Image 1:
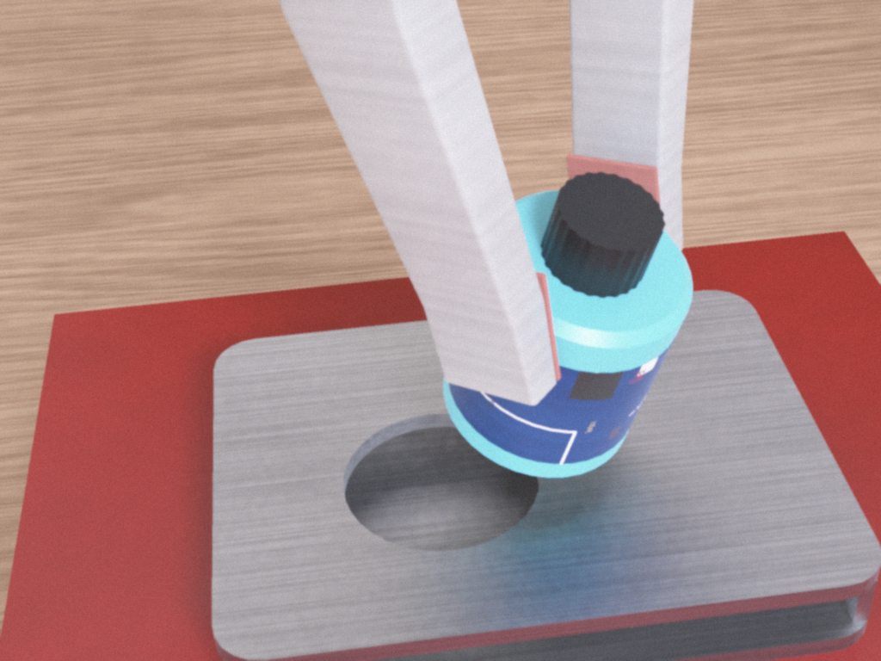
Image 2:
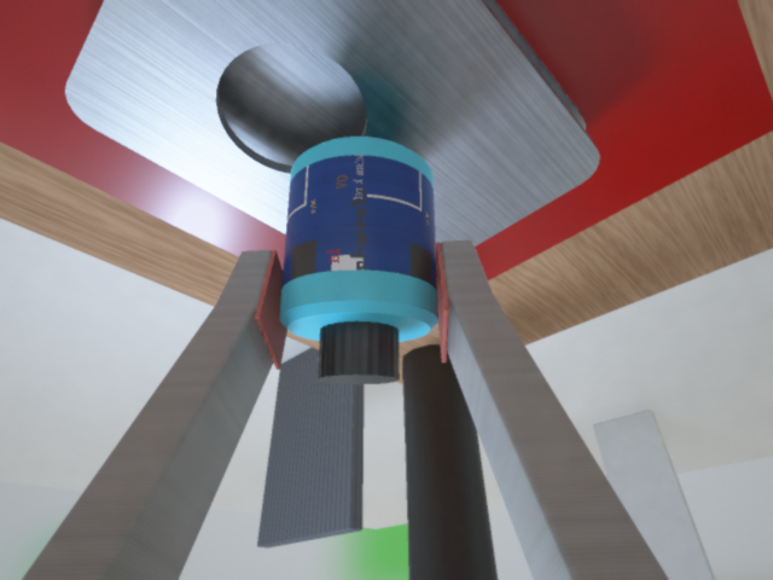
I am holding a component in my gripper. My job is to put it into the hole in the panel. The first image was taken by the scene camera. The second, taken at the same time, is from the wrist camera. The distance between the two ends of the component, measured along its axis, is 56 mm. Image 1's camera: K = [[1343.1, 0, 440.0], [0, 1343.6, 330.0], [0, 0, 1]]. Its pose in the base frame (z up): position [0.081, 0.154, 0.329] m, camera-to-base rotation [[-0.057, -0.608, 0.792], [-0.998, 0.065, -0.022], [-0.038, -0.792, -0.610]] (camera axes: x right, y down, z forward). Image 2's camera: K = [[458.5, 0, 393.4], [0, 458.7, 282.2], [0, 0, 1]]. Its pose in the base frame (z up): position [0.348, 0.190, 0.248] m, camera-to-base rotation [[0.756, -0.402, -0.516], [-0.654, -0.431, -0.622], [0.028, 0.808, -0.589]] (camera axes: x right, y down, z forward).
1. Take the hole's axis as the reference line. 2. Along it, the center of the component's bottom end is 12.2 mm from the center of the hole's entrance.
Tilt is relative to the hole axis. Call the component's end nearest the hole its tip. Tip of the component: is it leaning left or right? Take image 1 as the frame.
Left.

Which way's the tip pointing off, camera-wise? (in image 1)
Away from the camera.

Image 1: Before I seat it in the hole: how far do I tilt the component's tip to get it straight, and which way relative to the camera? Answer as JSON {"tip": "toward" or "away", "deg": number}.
{"tip": "toward", "deg": 11.6}

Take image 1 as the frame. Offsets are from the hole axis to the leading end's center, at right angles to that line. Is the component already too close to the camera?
No

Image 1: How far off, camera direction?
8.7 mm too far from the camera.
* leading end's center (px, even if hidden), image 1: (534, 403)
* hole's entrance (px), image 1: (441, 478)
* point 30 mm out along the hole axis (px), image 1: (435, 364)
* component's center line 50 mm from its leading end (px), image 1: (602, 233)
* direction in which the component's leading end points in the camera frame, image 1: [-0.19, 0.64, 0.74]
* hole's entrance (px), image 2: (293, 117)
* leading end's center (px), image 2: (362, 175)
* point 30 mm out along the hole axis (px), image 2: (280, 193)
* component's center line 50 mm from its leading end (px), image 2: (359, 356)
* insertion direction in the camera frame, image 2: [-0.03, -0.81, 0.59]
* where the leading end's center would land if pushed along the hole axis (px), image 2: (363, 147)
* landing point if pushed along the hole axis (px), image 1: (534, 447)
